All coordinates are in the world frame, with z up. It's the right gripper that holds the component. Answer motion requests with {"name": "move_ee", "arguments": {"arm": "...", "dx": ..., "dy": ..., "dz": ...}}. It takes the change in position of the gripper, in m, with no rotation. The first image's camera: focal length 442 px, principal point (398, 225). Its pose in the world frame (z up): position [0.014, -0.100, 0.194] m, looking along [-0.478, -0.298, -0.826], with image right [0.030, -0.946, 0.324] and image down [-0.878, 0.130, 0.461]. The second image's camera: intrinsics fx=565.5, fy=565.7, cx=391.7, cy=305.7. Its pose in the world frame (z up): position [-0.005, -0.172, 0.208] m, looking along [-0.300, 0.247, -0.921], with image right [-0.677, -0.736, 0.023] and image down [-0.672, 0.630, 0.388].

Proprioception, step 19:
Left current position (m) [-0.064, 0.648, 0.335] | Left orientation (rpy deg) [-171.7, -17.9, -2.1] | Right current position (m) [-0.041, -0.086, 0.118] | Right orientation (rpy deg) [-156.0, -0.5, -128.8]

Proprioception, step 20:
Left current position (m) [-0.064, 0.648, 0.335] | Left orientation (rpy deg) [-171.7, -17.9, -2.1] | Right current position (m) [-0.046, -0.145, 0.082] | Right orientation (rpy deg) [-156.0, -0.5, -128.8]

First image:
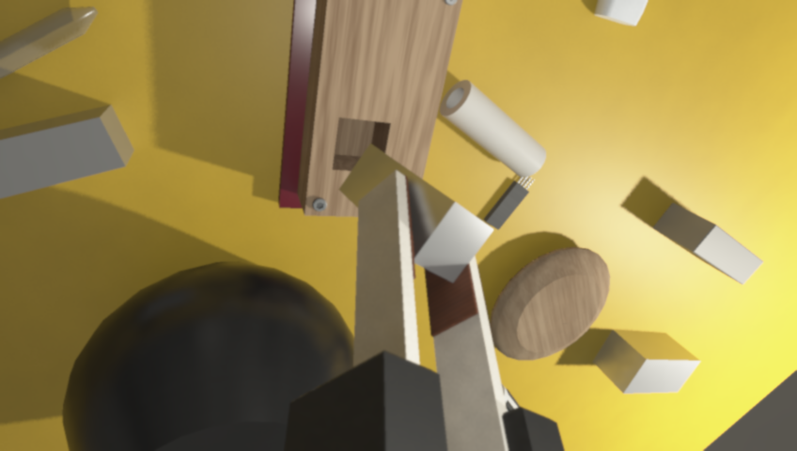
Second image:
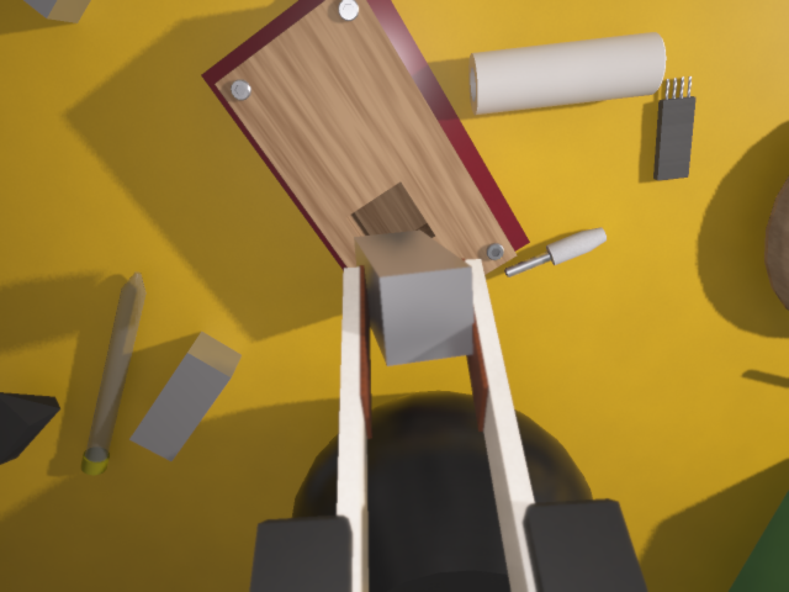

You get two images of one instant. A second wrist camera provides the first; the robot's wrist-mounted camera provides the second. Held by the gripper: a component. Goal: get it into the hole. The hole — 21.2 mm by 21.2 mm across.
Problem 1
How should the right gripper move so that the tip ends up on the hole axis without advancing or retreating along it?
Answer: {"name": "move_ee", "arguments": {"arm": "right", "dx": 0.002, "dy": -0.003, "dz": 0.000}}
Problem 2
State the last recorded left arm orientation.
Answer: [-171.7, -17.9, -2.1]
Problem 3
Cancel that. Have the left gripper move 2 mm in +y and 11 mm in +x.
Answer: {"name": "move_ee", "arguments": {"arm": "left", "dx": 0.011, "dy": 0.002, "dz": 0.000}}
